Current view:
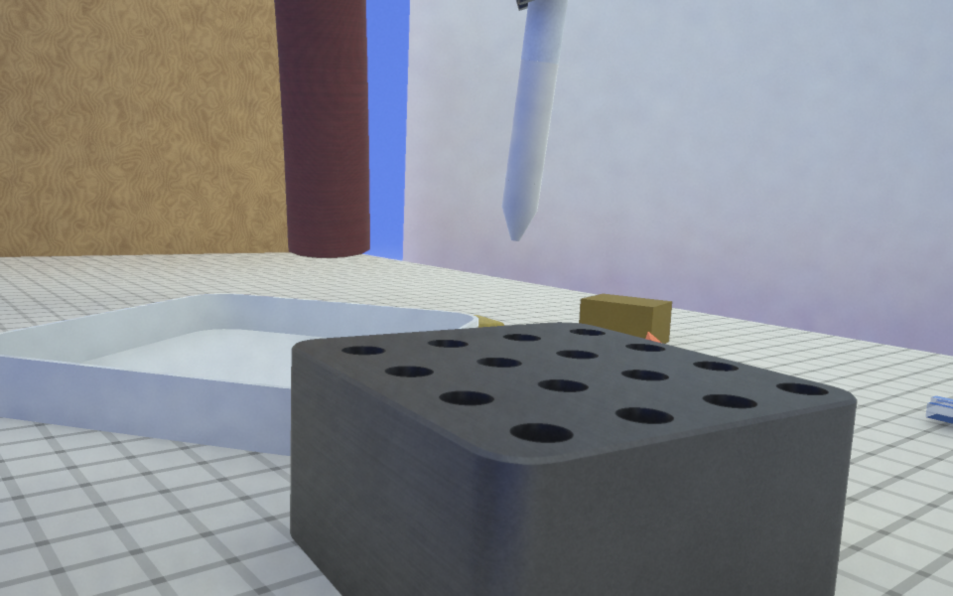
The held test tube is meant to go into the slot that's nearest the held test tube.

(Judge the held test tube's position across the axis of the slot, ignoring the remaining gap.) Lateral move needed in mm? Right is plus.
3.4 mm

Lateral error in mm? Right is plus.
-3.4 mm

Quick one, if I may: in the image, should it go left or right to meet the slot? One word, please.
right

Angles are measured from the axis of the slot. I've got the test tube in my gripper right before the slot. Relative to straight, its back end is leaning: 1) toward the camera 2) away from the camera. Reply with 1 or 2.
1

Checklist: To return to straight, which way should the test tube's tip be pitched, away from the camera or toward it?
The tip should be pitched 8° toward the camera.

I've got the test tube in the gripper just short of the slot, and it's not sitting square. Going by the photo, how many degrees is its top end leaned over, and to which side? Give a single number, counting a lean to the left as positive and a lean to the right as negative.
-5°

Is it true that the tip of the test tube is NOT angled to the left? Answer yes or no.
no

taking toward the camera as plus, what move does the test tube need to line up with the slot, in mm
+6.1 mm

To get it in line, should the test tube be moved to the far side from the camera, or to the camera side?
To the camera side, 6.1 mm.
